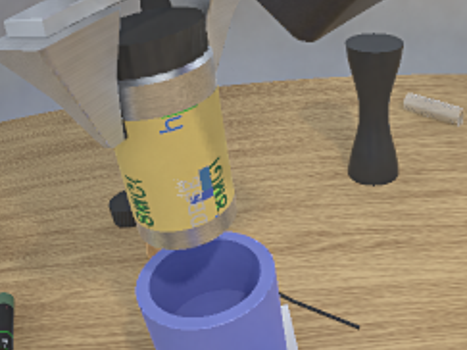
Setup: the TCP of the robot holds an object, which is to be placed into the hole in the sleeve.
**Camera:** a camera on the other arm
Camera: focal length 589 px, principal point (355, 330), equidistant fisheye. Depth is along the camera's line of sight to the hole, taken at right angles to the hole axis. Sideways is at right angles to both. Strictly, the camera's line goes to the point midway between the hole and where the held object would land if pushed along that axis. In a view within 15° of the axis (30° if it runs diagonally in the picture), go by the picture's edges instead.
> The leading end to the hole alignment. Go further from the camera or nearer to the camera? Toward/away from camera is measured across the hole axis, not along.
Nearer

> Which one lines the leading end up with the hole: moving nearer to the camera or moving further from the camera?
Nearer

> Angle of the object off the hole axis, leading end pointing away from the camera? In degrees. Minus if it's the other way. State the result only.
0
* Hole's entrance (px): (204, 275)
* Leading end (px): (188, 220)
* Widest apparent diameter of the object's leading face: 91 px
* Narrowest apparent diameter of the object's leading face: 52 px
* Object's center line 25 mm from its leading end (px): (176, 169)
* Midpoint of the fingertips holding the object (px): (163, 109)
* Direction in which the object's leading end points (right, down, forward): [0.01, 0.67, 0.74]
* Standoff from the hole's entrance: 25 mm
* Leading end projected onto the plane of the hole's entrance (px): (199, 266)
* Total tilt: 0°
